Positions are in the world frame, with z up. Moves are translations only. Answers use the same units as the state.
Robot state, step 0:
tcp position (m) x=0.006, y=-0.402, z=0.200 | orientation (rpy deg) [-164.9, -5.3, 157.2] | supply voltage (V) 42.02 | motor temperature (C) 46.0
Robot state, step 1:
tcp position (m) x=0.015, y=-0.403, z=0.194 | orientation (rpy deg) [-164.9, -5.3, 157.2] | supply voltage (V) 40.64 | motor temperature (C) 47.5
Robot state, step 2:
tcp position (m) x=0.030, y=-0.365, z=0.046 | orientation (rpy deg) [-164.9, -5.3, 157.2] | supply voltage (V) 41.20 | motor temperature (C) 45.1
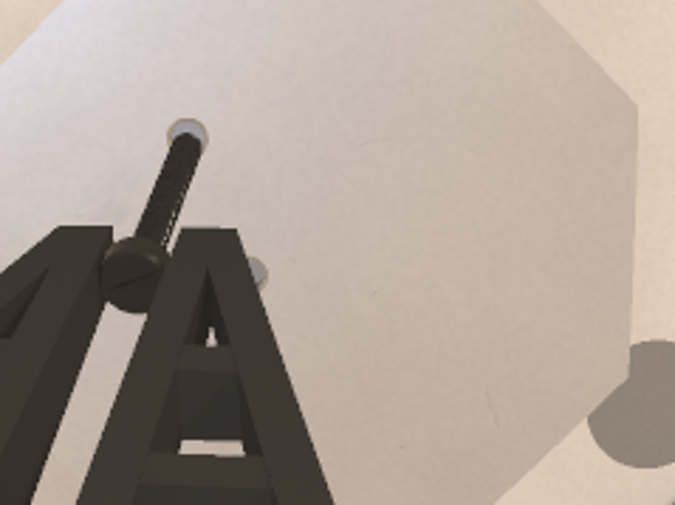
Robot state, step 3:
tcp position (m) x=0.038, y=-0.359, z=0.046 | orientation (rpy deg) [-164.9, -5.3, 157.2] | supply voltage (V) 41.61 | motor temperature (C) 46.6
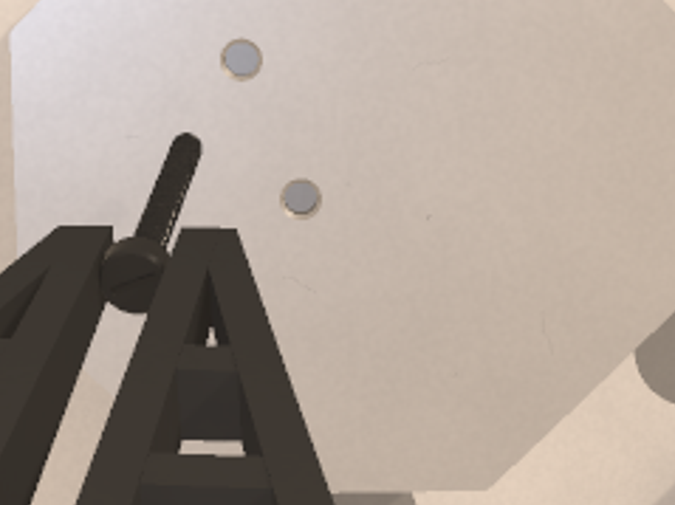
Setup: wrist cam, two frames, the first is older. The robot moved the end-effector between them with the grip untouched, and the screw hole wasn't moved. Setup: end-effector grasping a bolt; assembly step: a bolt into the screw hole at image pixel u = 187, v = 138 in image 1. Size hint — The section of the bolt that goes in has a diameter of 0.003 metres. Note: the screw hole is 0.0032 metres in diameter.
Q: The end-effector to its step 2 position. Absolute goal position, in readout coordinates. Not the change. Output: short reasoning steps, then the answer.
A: Now at x=0.038, y=-0.359, z=0.046
Move by x=-0.008, y=-0.006, z=0.000
x: 0.038 - 0.008 = 0.030
y: -0.359 - 0.006 = -0.365
z: 0.046 + 0.000 = 0.046
Answer: x=0.030, y=-0.365, z=0.046
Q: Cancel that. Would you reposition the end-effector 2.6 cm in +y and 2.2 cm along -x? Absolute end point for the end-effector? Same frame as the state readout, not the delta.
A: x=0.016, y=-0.333, z=0.046
